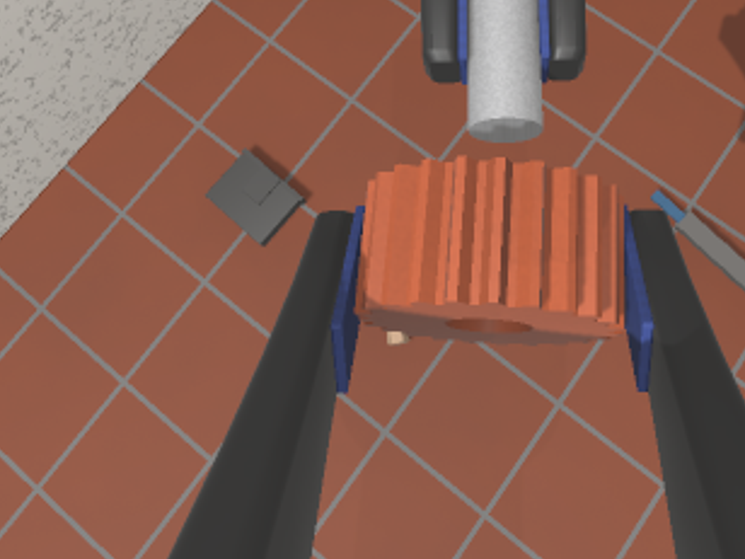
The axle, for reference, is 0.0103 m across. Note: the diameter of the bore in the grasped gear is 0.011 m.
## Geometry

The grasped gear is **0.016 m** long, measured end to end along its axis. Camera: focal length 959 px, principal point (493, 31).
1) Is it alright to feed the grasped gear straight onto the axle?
Not yet. Tilt the grasped gear's rear end 4° to the right, pivoting on its leading end. Move the grasped gear 1.6 mm to the right and 4.6 mm away from the viewer. Then push it straight on.
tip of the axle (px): (505, 130)
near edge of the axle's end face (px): (505, 117)
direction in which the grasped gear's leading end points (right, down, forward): [0.05, -0.90, 0.43]

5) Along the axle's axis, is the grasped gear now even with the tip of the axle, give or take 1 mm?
no
